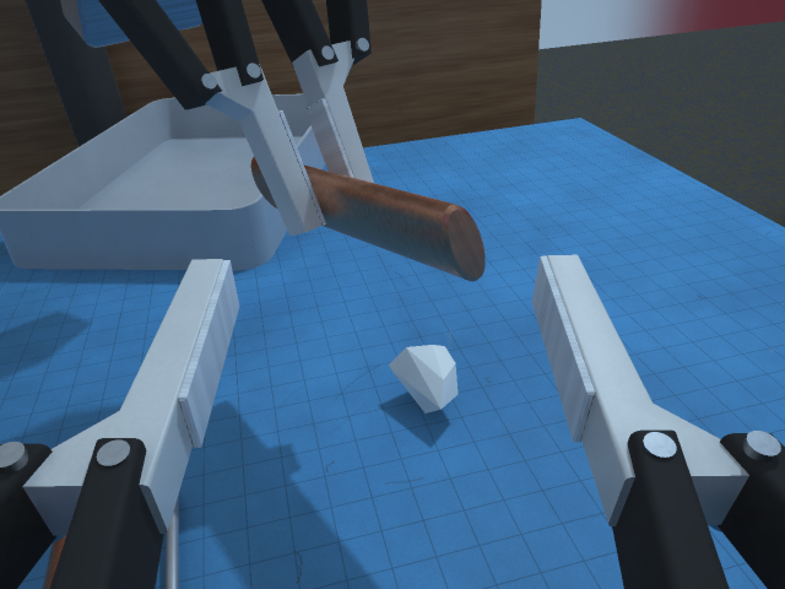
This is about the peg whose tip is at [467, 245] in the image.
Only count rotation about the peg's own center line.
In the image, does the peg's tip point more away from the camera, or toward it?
toward
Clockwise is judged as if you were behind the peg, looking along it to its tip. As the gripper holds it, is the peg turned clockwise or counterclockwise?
clockwise
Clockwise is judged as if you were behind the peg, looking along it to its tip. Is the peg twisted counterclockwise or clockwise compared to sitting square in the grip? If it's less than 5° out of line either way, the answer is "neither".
clockwise
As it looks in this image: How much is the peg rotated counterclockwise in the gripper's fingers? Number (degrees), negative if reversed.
21
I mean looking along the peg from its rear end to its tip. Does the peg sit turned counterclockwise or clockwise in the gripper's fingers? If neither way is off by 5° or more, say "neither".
clockwise
